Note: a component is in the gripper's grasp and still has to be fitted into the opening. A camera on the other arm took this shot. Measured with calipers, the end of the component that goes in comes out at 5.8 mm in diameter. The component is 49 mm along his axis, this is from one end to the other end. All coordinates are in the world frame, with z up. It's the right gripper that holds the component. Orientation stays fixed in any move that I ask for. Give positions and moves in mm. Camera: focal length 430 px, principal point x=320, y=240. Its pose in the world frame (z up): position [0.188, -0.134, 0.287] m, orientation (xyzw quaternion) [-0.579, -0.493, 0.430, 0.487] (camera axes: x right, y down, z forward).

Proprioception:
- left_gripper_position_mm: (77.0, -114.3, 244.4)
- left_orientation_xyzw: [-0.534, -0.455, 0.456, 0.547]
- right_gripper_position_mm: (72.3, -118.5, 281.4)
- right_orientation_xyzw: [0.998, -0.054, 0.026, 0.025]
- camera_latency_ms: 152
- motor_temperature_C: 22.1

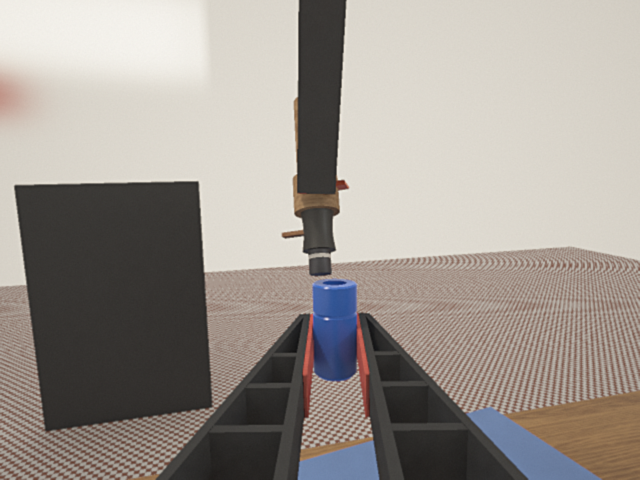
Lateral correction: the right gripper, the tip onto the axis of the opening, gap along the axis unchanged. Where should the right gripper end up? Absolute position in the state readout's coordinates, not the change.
(72.5, -115.0, 281.4)
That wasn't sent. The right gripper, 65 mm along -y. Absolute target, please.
(72.3, -183.5, 281.4)
